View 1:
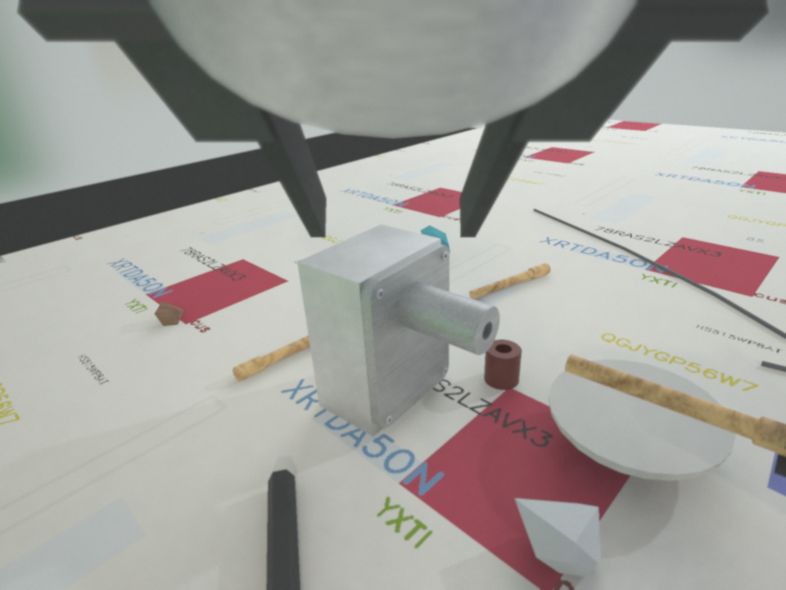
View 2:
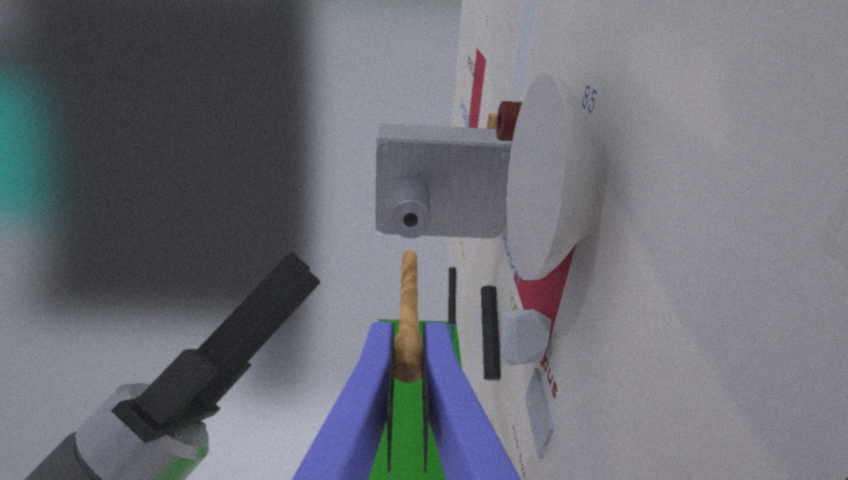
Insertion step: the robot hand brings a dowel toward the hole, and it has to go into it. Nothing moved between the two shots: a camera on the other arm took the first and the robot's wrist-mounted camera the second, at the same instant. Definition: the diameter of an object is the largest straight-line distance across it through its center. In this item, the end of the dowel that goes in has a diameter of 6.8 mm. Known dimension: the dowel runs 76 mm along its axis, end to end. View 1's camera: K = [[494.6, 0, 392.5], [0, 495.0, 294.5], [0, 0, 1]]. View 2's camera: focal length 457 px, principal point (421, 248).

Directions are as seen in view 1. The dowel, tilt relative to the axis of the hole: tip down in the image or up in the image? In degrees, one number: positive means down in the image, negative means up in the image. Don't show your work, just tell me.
0
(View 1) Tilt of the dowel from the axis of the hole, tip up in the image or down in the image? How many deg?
0°
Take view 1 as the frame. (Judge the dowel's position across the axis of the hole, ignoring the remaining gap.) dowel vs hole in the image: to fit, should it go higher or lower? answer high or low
high
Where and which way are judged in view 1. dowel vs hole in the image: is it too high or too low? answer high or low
low
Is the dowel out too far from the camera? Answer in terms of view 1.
No
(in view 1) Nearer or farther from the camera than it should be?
nearer
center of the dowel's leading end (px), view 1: (568, 362)
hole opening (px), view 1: (487, 330)
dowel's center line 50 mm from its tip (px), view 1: (723, 417)
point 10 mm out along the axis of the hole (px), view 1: (508, 338)
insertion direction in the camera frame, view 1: [-0.77, -0.27, 0.58]
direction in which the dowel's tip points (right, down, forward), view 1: [-0.77, -0.27, 0.58]
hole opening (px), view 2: (410, 220)
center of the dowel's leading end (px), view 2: (409, 256)
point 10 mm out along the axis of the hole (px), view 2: (410, 228)
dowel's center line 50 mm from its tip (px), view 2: (408, 322)
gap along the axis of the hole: 35.9 mm
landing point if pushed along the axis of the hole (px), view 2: (410, 224)
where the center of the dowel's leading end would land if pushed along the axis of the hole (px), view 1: (484, 332)
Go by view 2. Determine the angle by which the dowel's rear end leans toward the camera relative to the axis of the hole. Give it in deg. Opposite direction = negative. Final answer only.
0
